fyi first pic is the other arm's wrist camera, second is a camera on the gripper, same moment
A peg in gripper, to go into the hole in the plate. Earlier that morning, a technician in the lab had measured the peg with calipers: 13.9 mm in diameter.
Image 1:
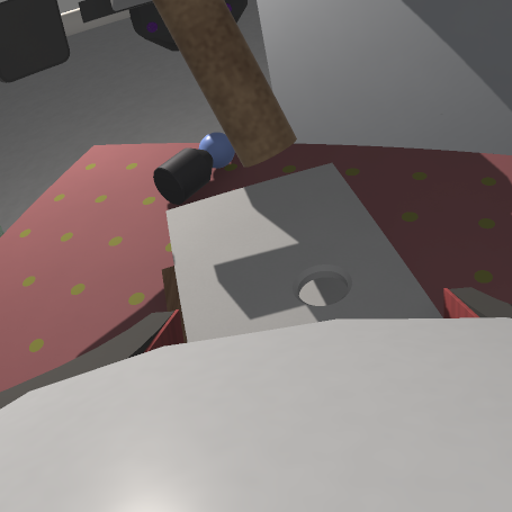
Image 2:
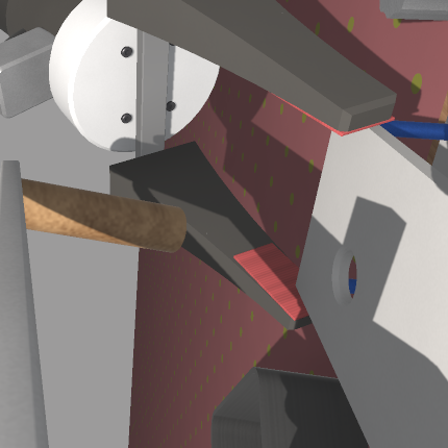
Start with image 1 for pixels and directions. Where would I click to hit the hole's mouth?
[322, 284]

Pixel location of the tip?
[269, 152]

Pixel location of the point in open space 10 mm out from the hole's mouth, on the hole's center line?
[317, 258]

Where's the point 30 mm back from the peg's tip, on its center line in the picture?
[208, 37]

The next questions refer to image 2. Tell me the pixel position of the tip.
[173, 229]

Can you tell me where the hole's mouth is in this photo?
[343, 276]

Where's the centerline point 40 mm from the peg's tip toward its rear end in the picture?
[48, 207]

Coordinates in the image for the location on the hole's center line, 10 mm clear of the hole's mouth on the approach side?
[306, 271]

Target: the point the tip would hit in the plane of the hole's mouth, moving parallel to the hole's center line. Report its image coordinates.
[346, 247]

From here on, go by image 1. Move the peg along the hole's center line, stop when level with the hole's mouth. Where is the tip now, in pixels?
[299, 299]

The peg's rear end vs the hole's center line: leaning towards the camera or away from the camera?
away

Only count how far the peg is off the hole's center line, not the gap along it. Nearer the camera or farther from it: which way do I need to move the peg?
Farther from it.

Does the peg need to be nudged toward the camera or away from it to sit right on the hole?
Away from it

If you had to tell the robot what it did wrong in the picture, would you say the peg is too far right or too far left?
I'd say it's too far left.

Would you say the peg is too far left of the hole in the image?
Yes

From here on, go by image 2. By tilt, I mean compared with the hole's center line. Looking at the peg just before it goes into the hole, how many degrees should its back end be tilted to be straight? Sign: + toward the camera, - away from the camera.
-24°

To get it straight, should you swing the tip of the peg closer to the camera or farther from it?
closer
